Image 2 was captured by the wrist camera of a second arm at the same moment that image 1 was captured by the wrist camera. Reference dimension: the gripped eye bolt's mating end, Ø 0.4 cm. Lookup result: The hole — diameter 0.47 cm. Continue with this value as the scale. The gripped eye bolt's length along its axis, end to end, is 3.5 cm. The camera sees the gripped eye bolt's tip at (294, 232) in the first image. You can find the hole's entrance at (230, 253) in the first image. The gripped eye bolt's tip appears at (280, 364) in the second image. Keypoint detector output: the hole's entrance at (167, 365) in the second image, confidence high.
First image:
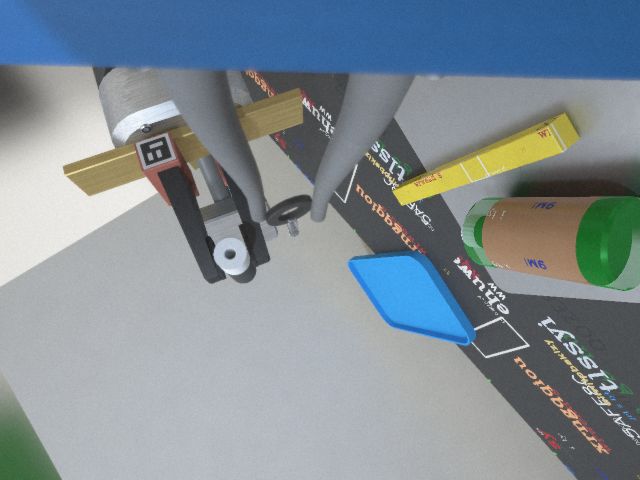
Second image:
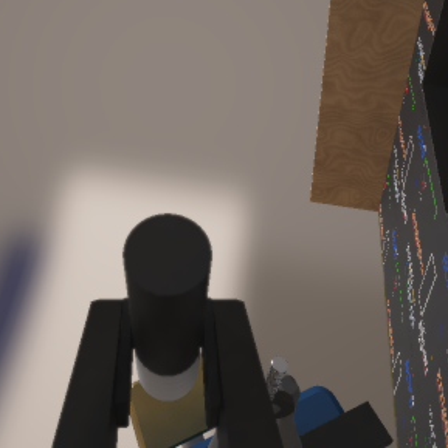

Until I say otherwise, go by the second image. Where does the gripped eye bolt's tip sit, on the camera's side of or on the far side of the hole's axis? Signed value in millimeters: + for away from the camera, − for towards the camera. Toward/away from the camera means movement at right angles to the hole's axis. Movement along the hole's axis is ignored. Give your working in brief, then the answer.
Leading end at (280, 364), hole at (167, 365)
Gap along the axis ≈ 10.7 mm
Pushed straight in, it lands at (287, 347)
Its miss has a component of 58.9 px away from the camera
Scale that way ≈ 4.69 px/mm
Offset = 58.9 / 4.69 = 12.6 mm
Final answer: 12.6
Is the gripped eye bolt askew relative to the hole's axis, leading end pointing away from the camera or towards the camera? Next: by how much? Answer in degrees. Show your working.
Leading end at (280, 364)
10 mm back along its center line: (272, 380)
If it were straight, that would be at (273, 377)
The difference has a component of 3.0 px towards the camera
At about 4.2 px/mm, that's 3.0 / 4.2 = 0.7 mm
Its tail end leans asin(0.7 / 10) = 4° that way, so its leading end points away from the camera
Final answer: 4 degrees away
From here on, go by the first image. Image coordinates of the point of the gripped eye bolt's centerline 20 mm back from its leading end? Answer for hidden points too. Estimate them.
(290, 217)
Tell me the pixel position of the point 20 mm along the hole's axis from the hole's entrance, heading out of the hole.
(222, 243)
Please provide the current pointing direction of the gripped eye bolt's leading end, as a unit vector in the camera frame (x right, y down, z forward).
[0.00, 0.26, 0.97]
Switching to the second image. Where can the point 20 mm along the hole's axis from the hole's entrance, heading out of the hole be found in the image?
(167, 393)
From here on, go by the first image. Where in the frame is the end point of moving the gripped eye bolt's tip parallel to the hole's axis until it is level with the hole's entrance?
(294, 238)
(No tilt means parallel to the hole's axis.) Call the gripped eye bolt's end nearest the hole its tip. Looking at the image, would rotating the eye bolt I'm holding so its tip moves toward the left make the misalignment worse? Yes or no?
No
